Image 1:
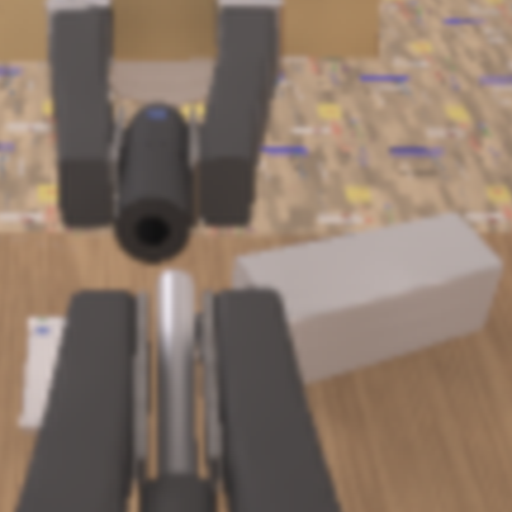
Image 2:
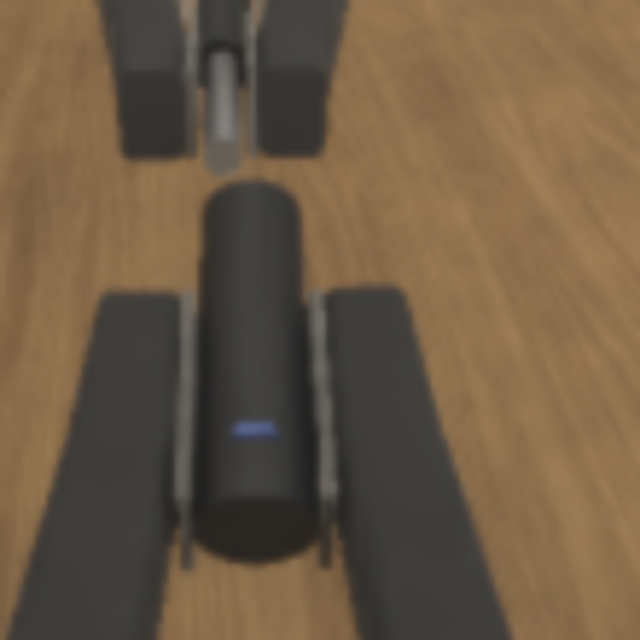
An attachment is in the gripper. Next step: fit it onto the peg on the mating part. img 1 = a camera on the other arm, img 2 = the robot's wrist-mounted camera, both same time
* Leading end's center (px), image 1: (152, 231)
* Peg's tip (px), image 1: (175, 283)
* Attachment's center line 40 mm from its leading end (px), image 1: (157, 143)
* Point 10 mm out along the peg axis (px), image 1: (174, 238)
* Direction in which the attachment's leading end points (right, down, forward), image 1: [-0.01, 0.32, -0.95]
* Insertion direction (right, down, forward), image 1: [0.00, 0.59, -0.81]
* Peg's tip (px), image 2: (222, 156)
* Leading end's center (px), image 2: (251, 215)
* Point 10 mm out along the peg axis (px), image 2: (222, 187)
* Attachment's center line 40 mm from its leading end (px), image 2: (255, 479)
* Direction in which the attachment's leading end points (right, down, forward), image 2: [-0.01, -0.58, 0.81]
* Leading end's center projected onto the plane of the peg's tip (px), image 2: (249, 170)
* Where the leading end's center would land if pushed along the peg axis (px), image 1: (151, 293)
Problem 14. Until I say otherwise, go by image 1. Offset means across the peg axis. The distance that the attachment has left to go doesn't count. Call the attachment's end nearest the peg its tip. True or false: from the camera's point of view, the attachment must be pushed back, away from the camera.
False
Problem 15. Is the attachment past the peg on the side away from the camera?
Yes
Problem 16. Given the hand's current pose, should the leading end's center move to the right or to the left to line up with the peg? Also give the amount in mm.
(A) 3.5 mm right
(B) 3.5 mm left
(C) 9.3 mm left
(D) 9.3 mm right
A
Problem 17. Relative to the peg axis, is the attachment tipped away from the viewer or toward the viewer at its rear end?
Away
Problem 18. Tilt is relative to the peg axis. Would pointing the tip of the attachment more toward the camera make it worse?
Yes
